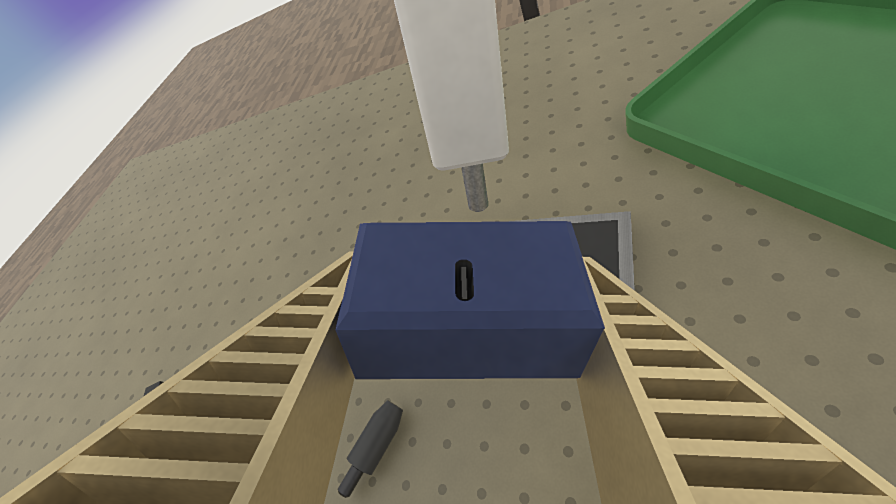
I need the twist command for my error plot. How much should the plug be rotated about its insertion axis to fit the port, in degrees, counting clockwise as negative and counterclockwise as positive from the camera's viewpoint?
-2°

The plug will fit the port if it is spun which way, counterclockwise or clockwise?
clockwise

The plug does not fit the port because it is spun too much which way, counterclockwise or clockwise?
counterclockwise

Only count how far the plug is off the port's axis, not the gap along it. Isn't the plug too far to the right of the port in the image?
Yes

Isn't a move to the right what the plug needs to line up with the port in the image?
No

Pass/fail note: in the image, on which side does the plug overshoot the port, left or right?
Right

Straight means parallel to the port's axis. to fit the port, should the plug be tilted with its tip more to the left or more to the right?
left

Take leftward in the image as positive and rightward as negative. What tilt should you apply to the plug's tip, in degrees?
10°

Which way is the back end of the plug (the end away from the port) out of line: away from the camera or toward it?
Away from the camera

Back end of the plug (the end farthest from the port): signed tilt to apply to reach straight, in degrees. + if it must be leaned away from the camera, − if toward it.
-5°

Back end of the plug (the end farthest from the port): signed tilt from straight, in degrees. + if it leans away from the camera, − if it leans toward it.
5°
